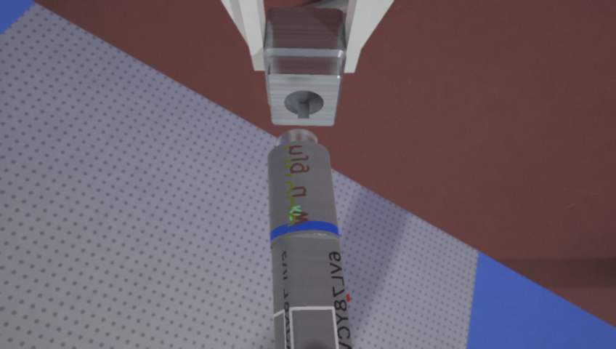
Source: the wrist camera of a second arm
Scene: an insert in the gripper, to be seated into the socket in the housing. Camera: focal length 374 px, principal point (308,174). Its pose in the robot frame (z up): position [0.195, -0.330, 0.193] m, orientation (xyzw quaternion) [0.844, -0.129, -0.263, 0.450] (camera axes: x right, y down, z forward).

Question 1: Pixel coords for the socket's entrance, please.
(303,103)
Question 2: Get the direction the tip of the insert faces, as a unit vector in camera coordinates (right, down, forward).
[-0.08, -0.88, 0.47]
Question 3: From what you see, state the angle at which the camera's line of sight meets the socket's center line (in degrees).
53°
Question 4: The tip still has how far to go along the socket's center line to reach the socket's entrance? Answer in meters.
0.0120 m
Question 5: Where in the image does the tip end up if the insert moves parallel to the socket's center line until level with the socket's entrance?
(297,103)
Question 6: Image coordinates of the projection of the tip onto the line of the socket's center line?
(303,140)
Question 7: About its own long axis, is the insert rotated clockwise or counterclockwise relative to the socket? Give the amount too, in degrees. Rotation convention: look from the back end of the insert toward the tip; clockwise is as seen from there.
Clockwise, 22°
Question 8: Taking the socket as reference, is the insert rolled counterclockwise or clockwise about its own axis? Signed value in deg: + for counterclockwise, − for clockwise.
-22
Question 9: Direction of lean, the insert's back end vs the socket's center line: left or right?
Right
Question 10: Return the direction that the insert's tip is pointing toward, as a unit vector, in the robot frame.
[-0.35, 0.20, -0.92]
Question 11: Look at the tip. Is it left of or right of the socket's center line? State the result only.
Left
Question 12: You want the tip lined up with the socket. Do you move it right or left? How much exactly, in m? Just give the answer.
Right, 0.0017 m
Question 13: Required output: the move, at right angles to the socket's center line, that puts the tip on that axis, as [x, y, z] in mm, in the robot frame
[1.4, -0.8, -0.5]
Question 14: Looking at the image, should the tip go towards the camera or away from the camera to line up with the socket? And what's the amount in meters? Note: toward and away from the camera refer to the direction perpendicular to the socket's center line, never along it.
0.0000 m
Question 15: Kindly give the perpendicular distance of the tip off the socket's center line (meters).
0.0017 m
